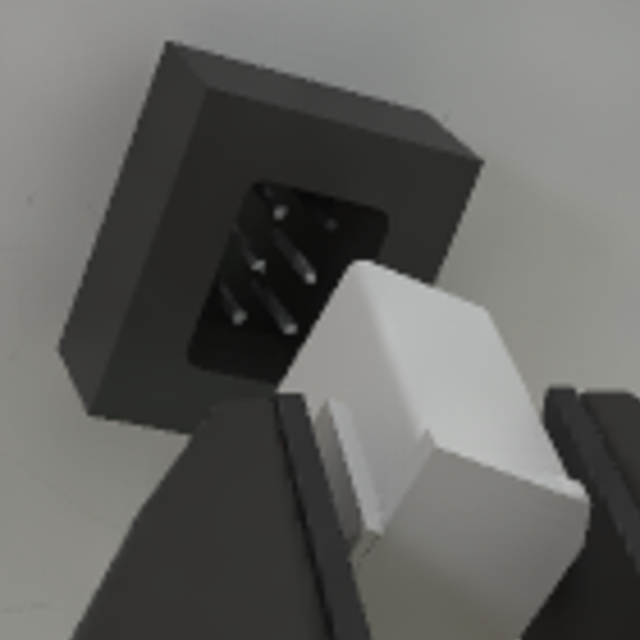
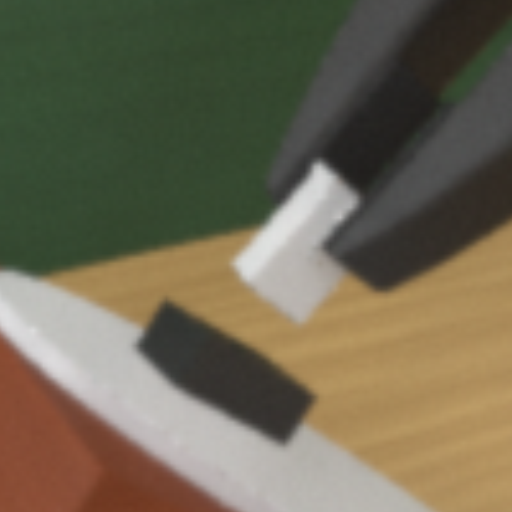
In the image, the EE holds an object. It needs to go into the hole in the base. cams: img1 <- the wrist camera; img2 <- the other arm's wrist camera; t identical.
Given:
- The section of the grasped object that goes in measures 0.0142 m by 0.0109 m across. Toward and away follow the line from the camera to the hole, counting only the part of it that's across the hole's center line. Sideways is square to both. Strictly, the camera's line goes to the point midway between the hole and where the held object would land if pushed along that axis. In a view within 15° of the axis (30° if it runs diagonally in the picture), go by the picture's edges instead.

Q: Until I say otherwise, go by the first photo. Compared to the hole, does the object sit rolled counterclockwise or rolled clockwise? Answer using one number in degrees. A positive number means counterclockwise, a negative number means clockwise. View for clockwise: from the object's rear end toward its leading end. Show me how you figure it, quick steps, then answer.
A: Across its leading end, its midline runs from (324, 451) to (425, 282)
Matched to the hole, that would run from (333, 454) to (416, 279)
So it's rolled about 6° clockwise
Answer: -6

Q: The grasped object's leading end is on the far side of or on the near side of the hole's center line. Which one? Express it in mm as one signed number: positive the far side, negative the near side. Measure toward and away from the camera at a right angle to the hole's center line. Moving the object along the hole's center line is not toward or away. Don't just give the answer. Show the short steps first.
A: The first photo: leading end at (374, 369), hole at (288, 289)
The second photo: leading end at (265, 295), hole at (240, 346)
Let g be the gap along the axis, d the offset away from the first photo's camera, and s the offset to the right in the first photo
s ≈ 1.3 mm
In the first photo it looks 7.8 mm out along the axis: 0.52 g + 0.85 d - 0.01 s = 7.8
In the second photo it looks 10.4 mm out along the axis: 1.0 g + 0.07 d + 0.01 s = 10.4
Solving: g = 10.2 mm, d = 3.0 mm
Answer: 3.0

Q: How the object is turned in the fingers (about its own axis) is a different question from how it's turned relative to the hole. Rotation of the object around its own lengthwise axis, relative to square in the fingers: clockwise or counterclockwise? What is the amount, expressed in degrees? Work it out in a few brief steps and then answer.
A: Across its leading end, its midline runs from (324, 451) to (425, 282)
Square in the fingers, that would run from (364, 458) to (384, 275)
So it's rolled about 24° clockwise
Answer: clockwise, 24°

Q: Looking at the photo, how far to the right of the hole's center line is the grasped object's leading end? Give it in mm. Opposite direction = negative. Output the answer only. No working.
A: 1.3
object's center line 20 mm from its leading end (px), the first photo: (435, 540)
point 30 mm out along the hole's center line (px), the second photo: (328, 205)
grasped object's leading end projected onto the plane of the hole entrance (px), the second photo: (236, 342)
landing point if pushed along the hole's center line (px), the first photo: (324, 305)

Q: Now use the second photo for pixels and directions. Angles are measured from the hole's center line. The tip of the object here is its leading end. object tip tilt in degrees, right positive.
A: -9

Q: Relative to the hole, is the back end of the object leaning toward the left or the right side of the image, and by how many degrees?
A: Toward the right side, 9 degrees

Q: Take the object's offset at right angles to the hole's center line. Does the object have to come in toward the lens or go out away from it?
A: in

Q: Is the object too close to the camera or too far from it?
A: Too far
